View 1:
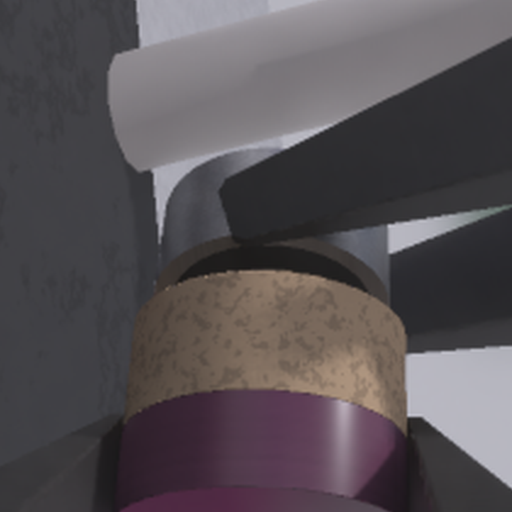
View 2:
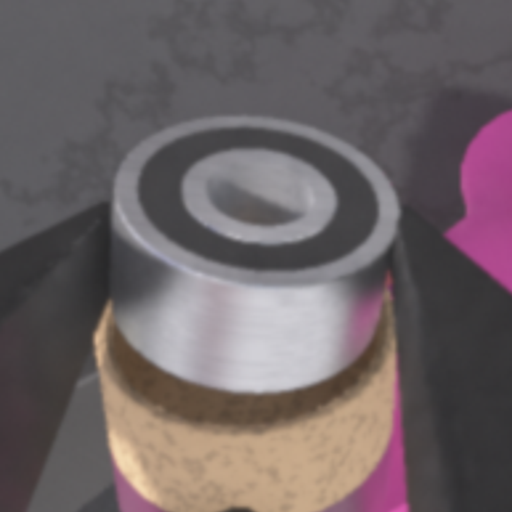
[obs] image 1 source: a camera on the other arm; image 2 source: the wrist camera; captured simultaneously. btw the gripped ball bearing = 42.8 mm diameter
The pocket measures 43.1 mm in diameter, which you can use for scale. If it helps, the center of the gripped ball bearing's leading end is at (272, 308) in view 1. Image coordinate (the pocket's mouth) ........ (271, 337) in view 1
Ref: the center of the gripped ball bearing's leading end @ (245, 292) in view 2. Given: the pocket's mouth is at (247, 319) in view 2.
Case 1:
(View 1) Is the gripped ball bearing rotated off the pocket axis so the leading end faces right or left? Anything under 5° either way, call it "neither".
neither
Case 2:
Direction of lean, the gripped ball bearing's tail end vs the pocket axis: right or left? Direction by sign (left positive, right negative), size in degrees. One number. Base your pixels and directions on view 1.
0
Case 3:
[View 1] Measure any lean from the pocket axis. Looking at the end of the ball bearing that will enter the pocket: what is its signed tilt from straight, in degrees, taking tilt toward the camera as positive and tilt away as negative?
8°
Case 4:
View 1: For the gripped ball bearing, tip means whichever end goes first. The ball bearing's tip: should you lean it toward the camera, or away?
away
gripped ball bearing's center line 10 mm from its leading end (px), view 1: (274, 265)
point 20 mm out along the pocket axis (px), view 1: (275, 241)
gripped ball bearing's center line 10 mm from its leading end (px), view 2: (252, 243)
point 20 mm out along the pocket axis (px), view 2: (242, 220)
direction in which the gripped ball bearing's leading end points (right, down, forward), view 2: [-0.16, 0.83, 0.53]
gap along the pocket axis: 5.7 mm
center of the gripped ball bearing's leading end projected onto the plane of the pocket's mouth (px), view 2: (247, 319)
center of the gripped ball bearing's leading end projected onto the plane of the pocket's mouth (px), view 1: (271, 336)
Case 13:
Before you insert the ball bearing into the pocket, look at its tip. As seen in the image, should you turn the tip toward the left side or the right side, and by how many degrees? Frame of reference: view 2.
The right side, 8 degrees
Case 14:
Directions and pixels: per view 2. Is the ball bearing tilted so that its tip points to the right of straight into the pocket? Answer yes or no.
no
